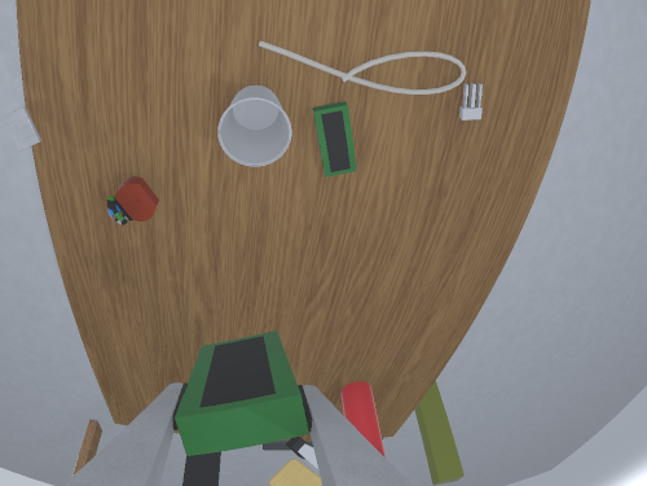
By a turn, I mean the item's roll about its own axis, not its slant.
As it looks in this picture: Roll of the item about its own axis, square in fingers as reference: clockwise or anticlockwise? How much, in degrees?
13° anticlockwise
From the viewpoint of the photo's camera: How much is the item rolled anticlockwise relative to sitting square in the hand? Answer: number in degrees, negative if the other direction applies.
13
